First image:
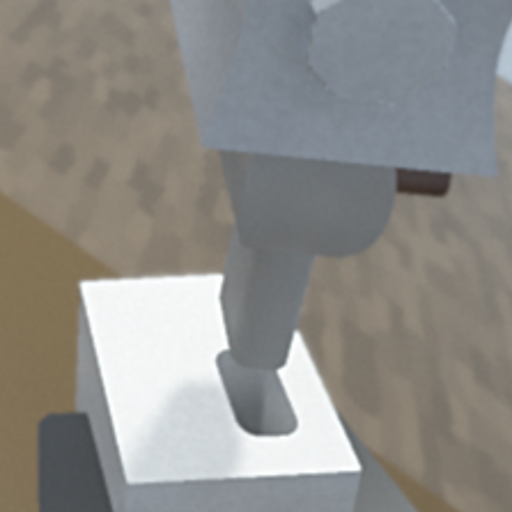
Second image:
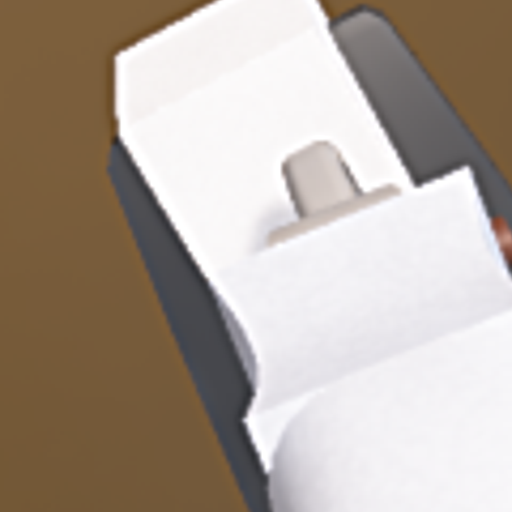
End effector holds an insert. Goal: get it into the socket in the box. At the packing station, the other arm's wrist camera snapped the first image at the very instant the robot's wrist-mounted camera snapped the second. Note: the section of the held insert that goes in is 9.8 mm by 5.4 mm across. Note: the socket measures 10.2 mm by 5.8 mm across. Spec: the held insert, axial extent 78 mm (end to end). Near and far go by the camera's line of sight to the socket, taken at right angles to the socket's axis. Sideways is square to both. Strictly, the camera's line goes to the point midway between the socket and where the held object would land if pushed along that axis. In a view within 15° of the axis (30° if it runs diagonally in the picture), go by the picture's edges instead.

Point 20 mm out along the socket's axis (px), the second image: (355, 299)
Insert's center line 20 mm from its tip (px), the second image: (365, 296)
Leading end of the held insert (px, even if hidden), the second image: (320, 192)
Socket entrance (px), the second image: (328, 191)
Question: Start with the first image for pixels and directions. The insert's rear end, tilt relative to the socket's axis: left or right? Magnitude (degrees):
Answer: 4 degrees right
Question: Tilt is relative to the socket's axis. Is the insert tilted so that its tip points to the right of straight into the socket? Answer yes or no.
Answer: no
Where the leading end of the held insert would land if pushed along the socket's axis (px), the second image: (314, 169)
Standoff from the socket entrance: 4.9 mm
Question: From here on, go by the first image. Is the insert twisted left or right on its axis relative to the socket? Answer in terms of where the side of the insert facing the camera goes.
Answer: Left
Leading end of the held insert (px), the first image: (251, 330)
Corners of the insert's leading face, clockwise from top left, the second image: (276, 158), (328, 137), (363, 226), (312, 247)
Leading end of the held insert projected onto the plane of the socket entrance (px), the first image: (246, 367)
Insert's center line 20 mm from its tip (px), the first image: (291, 162)
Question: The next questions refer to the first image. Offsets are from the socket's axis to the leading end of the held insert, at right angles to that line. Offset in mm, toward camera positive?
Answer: -2.4 mm
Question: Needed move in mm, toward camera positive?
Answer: 2.4 mm
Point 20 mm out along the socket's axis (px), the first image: (278, 226)
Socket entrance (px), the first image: (255, 390)
